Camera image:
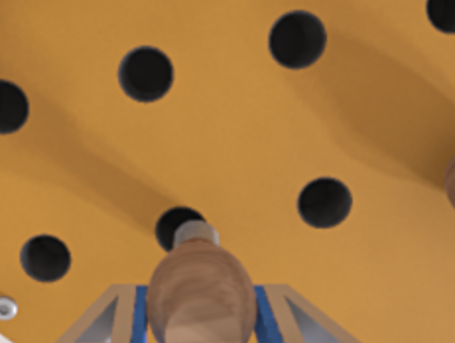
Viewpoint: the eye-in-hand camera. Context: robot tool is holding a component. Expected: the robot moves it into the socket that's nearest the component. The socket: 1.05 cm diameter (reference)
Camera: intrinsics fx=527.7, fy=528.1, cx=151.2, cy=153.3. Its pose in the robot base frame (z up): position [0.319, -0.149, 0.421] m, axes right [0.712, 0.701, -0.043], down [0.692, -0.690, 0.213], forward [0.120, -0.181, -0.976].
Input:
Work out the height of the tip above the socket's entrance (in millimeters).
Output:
0.6 mm
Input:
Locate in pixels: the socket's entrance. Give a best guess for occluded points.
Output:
(181, 231)
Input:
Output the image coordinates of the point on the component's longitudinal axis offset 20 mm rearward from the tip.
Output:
(199, 284)
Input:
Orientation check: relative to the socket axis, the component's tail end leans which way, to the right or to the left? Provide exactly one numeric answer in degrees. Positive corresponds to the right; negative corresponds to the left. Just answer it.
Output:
-1
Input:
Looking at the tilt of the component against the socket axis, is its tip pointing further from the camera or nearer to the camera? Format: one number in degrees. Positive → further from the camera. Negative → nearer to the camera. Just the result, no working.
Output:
-1
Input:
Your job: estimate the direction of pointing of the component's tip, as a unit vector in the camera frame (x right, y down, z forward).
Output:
[0.06, -0.23, 0.97]
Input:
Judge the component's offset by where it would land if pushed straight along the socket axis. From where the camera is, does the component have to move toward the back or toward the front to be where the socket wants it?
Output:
front
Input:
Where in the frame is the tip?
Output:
(196, 241)
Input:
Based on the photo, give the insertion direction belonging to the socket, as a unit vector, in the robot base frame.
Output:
[0.00, 0.00, -1.00]
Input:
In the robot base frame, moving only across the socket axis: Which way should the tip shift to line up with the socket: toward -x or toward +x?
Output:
-x
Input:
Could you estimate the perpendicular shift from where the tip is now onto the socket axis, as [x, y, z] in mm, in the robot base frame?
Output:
[-3.6, -0.9, 0.0]
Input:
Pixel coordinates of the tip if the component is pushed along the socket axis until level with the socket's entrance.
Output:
(196, 240)
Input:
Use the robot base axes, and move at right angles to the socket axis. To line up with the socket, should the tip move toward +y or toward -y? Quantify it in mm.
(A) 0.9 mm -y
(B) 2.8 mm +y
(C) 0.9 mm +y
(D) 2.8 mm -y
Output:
A
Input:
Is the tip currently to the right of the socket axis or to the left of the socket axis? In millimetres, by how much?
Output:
Right, 3.1 mm
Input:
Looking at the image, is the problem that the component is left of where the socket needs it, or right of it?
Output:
It's right of it.
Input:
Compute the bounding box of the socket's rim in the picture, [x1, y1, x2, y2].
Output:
[157, 208, 205, 254]
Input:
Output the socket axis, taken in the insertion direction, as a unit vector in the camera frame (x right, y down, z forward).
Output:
[0.04, -0.21, 0.98]
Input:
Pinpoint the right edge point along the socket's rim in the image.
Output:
(205, 230)
